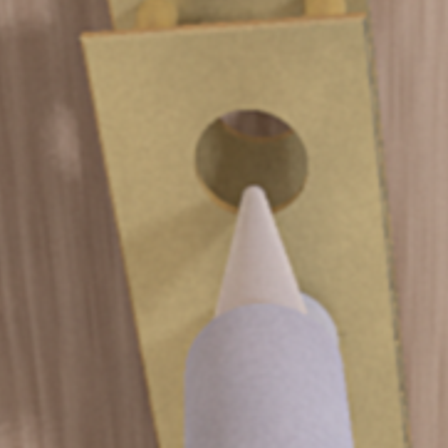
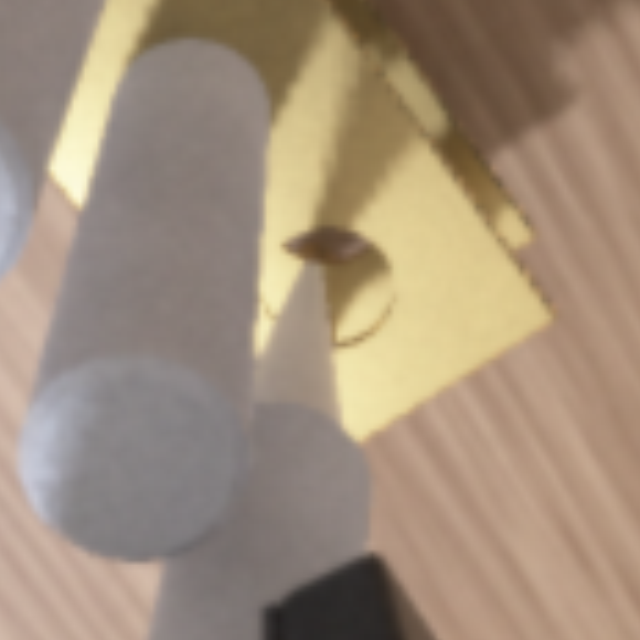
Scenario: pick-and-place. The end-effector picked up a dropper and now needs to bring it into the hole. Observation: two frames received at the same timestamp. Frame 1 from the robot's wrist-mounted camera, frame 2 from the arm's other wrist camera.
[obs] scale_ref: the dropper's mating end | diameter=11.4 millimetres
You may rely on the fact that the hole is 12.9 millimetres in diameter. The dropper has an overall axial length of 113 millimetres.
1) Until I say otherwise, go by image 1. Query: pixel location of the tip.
(253, 195)

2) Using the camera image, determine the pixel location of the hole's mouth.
(251, 164)

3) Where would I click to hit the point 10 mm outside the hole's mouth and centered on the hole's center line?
(247, 200)

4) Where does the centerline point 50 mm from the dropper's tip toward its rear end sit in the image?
(267, 421)

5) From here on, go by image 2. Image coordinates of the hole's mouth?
(328, 289)

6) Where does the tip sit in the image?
(310, 272)

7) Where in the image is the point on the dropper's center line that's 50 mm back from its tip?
(269, 542)

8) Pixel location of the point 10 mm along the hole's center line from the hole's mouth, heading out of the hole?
(328, 330)

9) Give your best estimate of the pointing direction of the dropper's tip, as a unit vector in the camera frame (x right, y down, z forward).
[-0.01, -0.59, 0.81]

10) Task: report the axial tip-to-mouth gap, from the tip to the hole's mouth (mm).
2 mm

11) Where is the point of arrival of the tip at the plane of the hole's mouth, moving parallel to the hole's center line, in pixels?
(310, 265)

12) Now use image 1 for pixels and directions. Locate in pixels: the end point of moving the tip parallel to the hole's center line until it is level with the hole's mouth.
(254, 189)

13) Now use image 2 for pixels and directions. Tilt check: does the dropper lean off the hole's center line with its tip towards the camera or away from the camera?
Towards

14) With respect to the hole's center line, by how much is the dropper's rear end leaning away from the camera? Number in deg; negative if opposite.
+2

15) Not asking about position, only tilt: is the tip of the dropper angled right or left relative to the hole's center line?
Right

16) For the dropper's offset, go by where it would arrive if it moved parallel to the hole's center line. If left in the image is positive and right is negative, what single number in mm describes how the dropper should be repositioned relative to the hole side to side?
-2 mm

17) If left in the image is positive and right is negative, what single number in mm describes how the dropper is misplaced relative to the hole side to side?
+2 mm

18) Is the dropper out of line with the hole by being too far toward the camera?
Yes

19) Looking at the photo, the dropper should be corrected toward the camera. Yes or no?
No

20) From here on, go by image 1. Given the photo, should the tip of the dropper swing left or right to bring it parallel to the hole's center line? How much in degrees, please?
Right, 4 degrees

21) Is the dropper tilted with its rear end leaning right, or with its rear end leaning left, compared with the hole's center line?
Right

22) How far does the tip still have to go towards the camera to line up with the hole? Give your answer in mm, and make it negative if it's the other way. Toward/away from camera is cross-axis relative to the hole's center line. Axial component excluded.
+3

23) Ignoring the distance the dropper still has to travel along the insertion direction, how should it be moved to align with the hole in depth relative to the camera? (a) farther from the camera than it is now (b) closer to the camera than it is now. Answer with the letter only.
b
